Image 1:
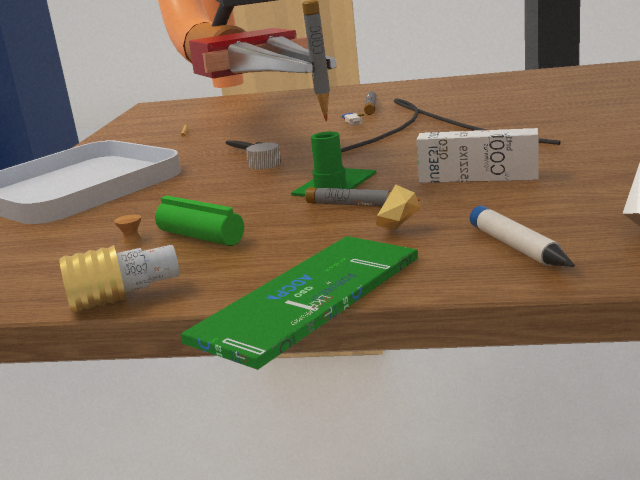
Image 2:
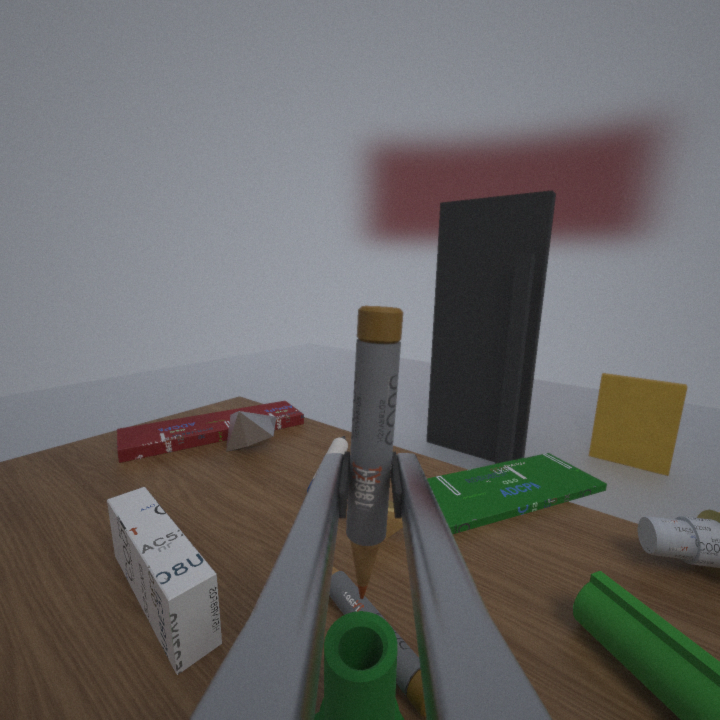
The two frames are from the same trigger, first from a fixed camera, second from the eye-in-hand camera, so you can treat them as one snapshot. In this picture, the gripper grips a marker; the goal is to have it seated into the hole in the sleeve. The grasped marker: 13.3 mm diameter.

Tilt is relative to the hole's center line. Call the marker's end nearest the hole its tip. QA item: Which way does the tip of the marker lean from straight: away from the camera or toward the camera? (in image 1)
The tip leans 2° away from the camera.

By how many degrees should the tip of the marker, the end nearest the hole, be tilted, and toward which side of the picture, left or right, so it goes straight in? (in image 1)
2° to the left

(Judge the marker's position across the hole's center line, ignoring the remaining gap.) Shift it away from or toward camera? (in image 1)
Away

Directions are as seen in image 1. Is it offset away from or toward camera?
Toward

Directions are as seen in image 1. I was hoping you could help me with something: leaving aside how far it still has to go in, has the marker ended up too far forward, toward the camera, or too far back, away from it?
forward

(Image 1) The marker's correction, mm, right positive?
-2.5 mm
